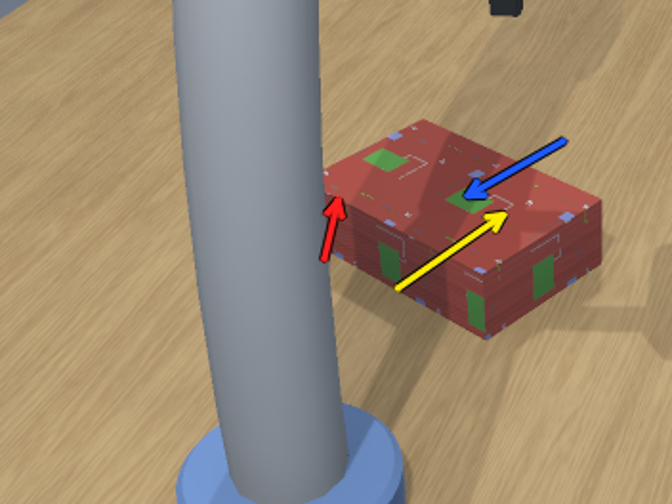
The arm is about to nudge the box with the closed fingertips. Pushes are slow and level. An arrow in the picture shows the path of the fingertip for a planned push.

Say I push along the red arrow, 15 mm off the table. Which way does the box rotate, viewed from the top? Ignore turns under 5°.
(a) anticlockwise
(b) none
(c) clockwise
c
